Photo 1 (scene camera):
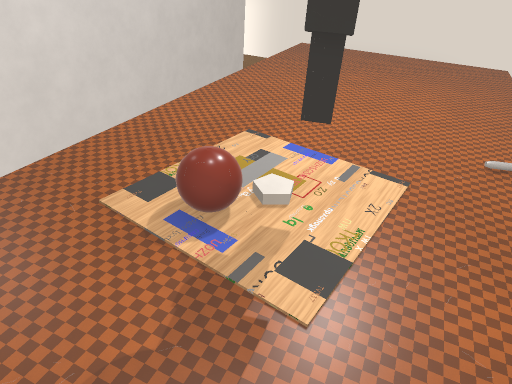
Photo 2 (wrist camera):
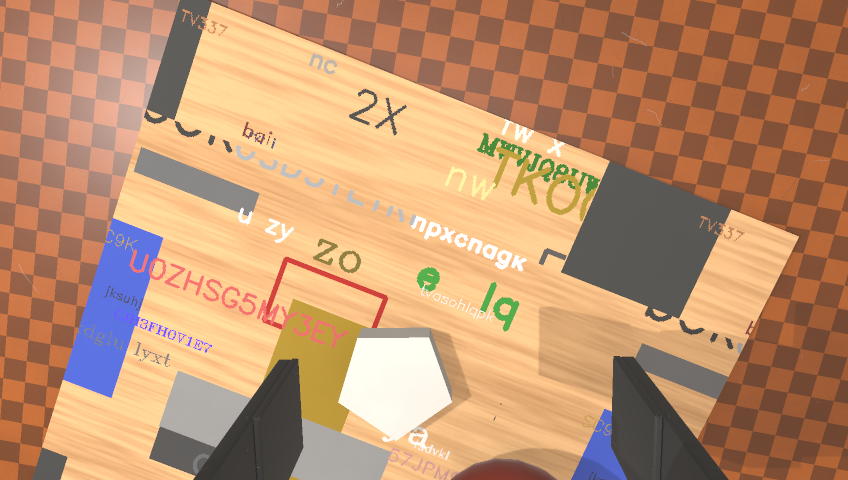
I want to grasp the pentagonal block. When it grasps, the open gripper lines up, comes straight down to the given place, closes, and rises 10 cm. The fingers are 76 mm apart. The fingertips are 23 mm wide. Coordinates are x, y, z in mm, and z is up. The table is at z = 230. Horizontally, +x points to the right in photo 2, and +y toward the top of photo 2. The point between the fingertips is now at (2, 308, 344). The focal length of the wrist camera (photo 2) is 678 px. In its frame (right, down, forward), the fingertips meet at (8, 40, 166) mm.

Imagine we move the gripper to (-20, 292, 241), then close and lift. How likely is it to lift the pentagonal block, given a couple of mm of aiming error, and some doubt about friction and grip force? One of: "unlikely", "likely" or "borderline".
likely
